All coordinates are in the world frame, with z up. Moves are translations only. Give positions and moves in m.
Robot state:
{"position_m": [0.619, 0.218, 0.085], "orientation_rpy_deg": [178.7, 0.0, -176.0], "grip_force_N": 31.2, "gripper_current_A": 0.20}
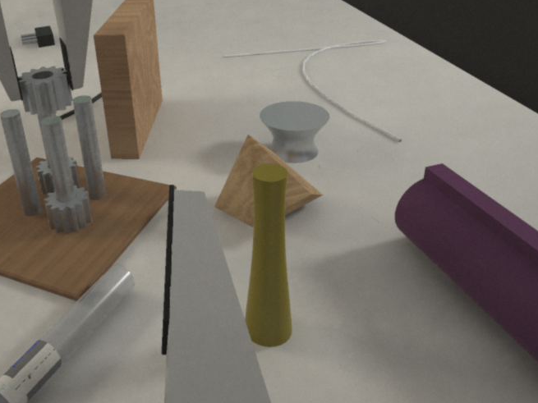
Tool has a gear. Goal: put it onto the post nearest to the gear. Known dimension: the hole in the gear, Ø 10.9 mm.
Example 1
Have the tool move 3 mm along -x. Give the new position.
[0.616, 0.218, 0.085]
